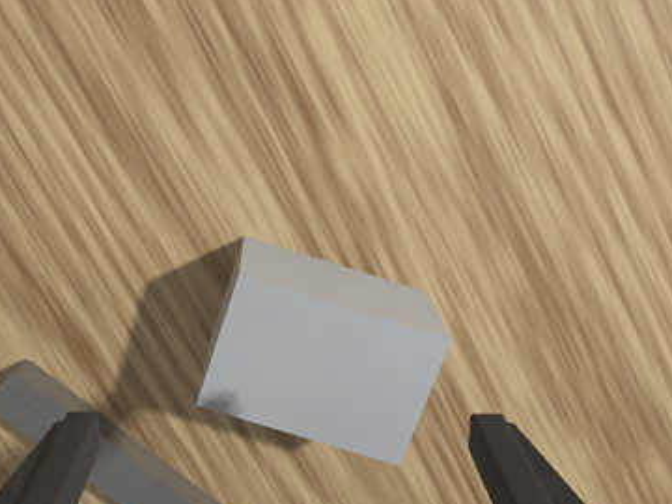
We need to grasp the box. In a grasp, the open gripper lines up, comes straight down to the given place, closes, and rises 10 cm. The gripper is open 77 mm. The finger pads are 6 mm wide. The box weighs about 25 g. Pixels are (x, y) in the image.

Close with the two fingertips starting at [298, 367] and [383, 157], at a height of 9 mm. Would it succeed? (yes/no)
no
